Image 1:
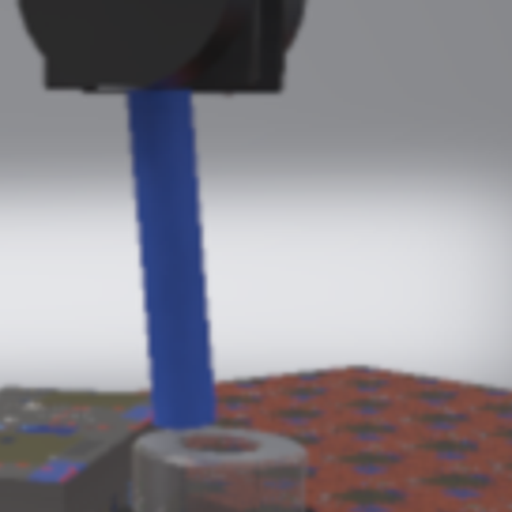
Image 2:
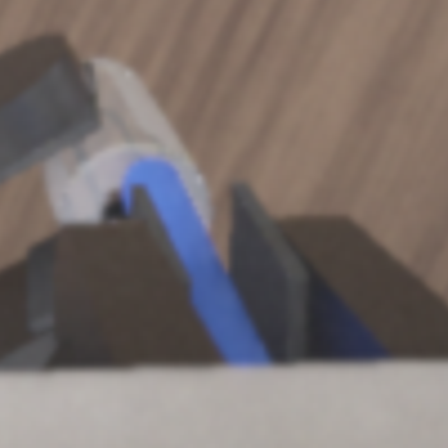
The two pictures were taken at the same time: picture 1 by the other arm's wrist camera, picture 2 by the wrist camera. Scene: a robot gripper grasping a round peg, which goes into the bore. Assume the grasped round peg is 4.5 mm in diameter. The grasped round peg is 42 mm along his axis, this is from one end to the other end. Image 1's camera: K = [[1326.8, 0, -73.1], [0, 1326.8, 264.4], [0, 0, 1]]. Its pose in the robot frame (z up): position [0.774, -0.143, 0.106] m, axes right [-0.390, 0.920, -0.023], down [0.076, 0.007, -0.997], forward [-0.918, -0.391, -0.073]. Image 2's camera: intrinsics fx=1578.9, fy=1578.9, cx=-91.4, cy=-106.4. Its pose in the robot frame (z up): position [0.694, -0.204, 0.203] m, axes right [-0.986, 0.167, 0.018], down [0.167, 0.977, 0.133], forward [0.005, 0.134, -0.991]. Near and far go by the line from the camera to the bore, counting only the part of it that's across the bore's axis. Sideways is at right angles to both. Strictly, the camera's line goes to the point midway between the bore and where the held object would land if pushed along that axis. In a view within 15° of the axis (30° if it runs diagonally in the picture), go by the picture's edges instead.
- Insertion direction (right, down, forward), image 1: [0.00, 1.00, 0.08]
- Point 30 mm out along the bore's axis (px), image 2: (223, 402)
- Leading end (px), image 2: (151, 186)
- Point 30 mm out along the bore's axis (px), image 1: (226, 10)
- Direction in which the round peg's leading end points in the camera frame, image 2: [0.04, -0.08, 1.00]
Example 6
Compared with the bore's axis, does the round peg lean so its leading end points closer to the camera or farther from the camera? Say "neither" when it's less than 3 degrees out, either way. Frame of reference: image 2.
Farther
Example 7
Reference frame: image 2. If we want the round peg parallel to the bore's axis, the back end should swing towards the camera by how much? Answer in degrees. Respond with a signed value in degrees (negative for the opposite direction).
-5
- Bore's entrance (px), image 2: (137, 218)
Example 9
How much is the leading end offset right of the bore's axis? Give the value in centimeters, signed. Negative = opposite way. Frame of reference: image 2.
0.2
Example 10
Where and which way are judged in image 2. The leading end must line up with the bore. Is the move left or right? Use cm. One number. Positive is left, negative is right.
0.2
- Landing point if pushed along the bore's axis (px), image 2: (149, 182)
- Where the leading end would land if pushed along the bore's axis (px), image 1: (185, 436)
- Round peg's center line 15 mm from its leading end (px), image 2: (176, 246)
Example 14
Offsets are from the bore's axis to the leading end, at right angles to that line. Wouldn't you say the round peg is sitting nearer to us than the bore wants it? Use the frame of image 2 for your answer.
Yes
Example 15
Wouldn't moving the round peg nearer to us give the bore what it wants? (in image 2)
No
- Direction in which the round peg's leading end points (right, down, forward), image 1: [0.10, 0.99, 0.10]
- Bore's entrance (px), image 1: (219, 443)
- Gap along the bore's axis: 0.1 cm
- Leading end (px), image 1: (185, 423)
